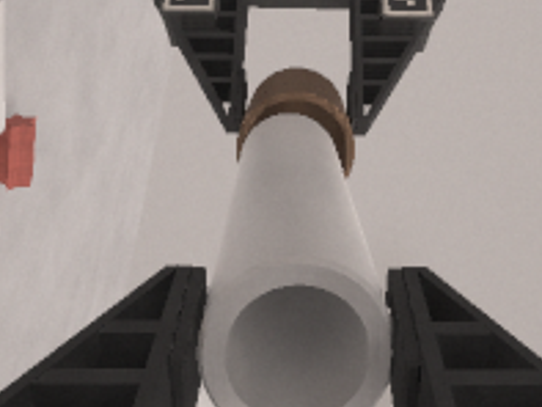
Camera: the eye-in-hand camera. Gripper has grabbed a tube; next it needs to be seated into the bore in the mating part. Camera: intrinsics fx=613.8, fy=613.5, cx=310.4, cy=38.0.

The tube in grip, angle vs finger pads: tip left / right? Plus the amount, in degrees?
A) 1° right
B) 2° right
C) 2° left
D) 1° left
C
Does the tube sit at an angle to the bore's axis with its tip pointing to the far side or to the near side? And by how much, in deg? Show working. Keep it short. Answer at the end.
If it were straight, the tube would be seen about 18° from end-on
It's seen about 16° from end-on
Its back end leans 18 - 16 = 2° to the near side, so its tip points to the far side
Answer: far side, 2°
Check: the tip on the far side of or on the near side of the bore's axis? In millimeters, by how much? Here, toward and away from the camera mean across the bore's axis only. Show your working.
Tip at [288, 160], bore at [295, 150]
Gap along the axis ≈ 3.3 mm
Pushed straight in, it lands at [288, 156]
Its miss has a component of 6.1 px to the far side
Scale that way ≈ 3.73 px/mm
Offset = 6.1 / 3.73 = 1.6 mm
Answer: far side, 1.6 mm
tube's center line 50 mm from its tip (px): [292, 243]
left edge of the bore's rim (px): [244, 149]
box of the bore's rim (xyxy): [244, 100, 346, 199]
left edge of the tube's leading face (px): [240, 159]
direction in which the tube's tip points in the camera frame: [-0.05, -0.09, 0.99]
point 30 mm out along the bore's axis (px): [294, 193]
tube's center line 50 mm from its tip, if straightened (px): [283, 251]
